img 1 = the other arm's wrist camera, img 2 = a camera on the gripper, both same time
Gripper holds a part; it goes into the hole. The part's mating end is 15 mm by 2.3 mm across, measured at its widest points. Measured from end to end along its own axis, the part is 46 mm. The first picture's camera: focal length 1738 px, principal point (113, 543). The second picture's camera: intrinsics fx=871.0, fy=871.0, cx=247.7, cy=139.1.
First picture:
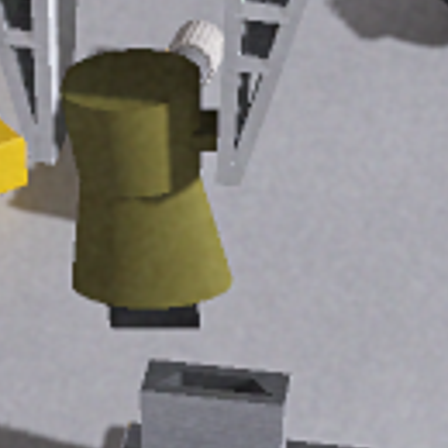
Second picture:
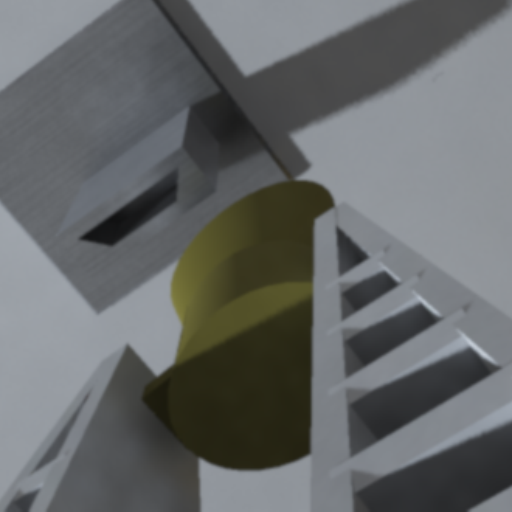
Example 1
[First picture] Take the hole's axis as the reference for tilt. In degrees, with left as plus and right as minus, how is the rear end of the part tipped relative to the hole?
+4.7°

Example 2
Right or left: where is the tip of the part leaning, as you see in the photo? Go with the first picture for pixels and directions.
right

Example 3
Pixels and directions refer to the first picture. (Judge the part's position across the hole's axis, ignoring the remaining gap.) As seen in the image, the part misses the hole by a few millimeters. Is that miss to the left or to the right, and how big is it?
To the left, 9.8 mm

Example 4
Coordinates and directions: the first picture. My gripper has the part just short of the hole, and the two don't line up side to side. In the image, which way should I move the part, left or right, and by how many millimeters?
Right, 9.8 mm

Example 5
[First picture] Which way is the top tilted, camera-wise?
Toward the camera.

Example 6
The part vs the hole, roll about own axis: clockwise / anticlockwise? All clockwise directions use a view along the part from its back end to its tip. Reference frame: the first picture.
anticlockwise

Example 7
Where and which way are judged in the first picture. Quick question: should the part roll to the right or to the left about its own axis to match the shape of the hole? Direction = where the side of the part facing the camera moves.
left

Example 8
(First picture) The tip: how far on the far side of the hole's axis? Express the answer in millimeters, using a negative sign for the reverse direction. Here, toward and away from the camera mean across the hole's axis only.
13.4

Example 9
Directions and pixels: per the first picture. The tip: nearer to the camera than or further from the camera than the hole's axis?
further

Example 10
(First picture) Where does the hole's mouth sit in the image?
(215, 382)

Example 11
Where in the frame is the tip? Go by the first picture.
(156, 325)

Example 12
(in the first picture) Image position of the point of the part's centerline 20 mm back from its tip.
(145, 224)

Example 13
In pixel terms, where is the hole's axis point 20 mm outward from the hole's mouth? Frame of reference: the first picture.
(218, 278)

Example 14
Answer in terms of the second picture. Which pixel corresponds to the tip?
(249, 232)

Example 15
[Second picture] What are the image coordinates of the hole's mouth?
(135, 213)

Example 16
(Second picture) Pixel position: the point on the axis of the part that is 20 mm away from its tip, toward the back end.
(257, 280)

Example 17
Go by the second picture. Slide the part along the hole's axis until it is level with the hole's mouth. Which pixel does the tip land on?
(249, 228)

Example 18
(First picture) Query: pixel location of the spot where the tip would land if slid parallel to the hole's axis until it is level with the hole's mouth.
(156, 331)

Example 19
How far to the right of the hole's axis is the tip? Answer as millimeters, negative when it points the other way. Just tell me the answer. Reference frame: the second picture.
16.6

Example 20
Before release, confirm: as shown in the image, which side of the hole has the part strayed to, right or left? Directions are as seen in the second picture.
Right
